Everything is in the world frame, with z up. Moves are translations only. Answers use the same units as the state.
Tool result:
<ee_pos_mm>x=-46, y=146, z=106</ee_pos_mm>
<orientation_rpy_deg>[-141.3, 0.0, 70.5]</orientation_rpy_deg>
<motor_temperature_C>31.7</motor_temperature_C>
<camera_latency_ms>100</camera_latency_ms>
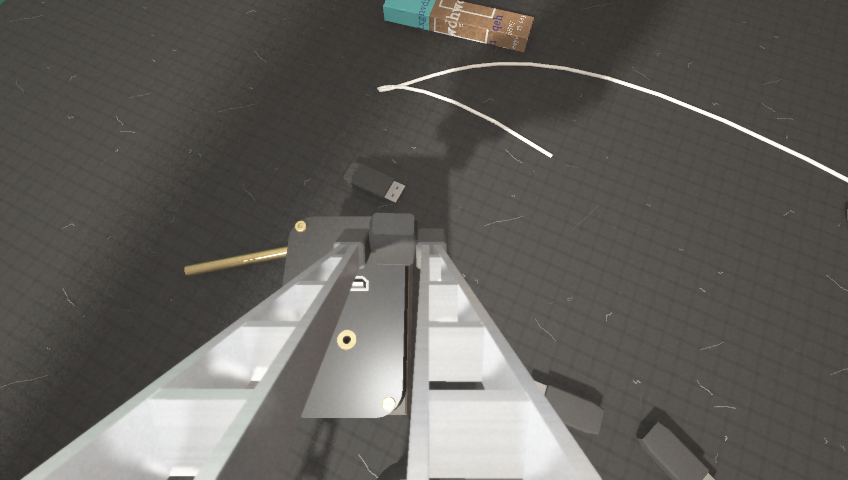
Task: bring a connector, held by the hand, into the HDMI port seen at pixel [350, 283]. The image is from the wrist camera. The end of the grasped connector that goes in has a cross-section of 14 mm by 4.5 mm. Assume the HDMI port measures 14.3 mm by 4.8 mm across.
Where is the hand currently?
x=-46, y=146, z=106
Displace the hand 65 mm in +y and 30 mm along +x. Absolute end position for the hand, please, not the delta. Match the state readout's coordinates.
x=-16, y=211, z=106
